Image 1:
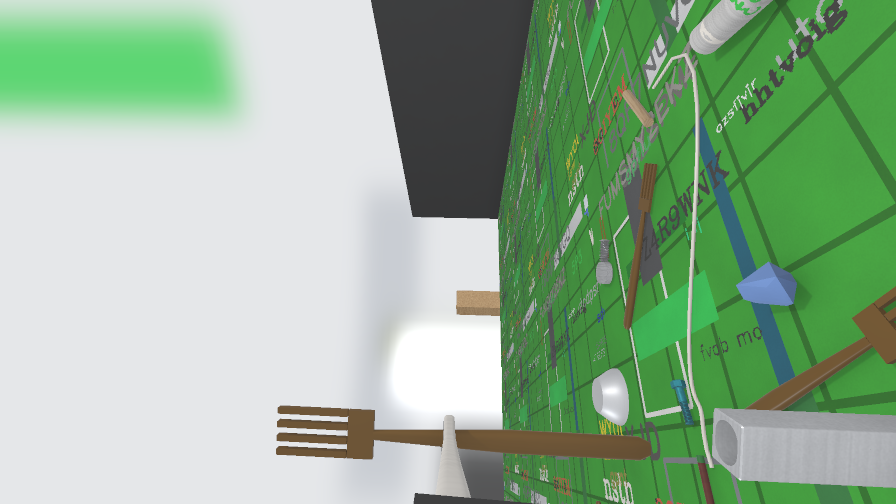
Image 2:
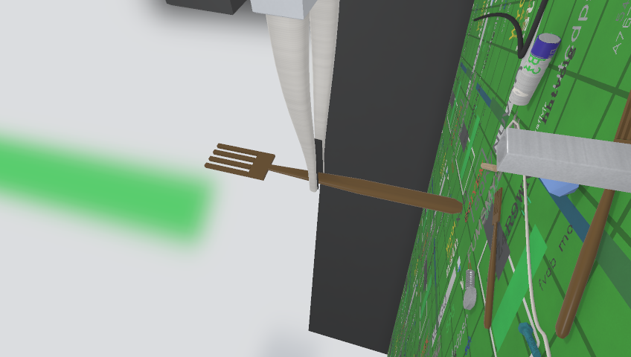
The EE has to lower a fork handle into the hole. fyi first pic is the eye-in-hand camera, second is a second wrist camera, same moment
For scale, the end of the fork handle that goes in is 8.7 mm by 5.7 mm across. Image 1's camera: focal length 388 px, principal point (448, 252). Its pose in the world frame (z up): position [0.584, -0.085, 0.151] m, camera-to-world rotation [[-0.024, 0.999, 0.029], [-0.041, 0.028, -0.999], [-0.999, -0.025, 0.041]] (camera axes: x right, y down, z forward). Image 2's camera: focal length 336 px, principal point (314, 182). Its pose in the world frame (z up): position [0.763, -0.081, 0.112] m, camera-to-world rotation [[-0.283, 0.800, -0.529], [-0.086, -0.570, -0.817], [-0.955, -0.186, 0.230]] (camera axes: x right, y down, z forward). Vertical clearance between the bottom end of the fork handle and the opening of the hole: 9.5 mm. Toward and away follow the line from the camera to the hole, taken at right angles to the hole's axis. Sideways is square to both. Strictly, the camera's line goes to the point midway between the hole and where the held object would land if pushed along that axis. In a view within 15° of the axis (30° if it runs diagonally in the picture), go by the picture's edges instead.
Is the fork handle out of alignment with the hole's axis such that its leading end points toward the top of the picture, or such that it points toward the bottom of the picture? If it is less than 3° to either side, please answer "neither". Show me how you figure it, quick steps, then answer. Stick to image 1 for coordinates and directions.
Leading end at (648, 448)
50 mm back along its center line: (518, 442)
If it were straight, that would be at (517, 442)
The difference has a component of 0.8 px toward the top of the picture
At about 2.87 px/mm, that's 0.8 / 2.87 = 0.3 mm
Its rear end leans asin(0.3 / 50) = 0° that way
Answer: neither

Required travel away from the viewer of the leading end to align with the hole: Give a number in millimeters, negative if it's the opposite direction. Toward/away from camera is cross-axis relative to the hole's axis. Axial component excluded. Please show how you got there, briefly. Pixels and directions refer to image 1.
Image 1: leading end at (648, 448), hole at (725, 442)
Image 2: leading end at (461, 208), hole at (501, 149)
Let g be the gap along the axis, d the offset away from image 1's camera, and s the offset downward in image 1
s ≈ 3.0 mm
In image 1 it looks 25.3 mm out along the axis: 0.86 g + 0.52 d - 0.01 s = 25.3
In image 2 it looks 32.2 mm across the axis (down is positive): 0.94 d + 0.34 s = 32.2
Solving: g = 9.4 mm, d = 33.2 mm
Answer: -33.2

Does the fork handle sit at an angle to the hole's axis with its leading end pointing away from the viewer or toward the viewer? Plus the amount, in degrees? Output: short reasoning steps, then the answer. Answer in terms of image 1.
If it were straight, the fork handle would be seen about 67° from end-on
It's seen about 65° from end-on
Its rear end leans 67 - 65 = 2° toward the viewer, so its leading end points away from the viewer
Answer: Away, 2°

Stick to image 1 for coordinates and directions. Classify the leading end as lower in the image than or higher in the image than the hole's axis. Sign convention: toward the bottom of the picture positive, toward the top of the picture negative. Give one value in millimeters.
3.0
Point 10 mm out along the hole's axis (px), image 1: (692, 440)
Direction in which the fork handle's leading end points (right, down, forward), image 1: [1.00, 0.04, -0.02]
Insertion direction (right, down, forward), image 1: [1.00, 0.03, -0.04]
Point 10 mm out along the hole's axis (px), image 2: (478, 145)
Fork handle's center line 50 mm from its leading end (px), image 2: (364, 187)
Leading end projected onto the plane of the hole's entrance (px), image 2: (481, 211)
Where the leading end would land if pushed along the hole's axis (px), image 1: (674, 449)
